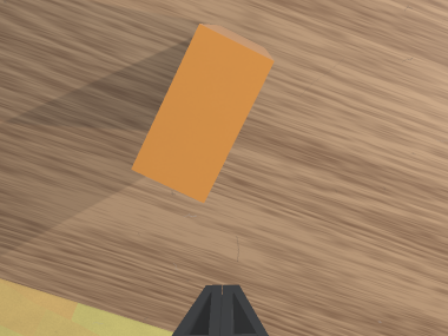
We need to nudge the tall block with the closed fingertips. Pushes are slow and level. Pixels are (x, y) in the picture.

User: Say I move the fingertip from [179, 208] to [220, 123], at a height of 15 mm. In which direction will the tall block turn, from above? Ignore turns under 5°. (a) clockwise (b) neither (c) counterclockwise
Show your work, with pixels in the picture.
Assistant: In the picture, it goes mostly up.
The center of mass is at [213, 94]. Projected to the push's height, it's at [219, 84].
The push's line passes right of the center of mass.
Pushing up, right of the center of mass, turns it counterclockwise.
Answer: c
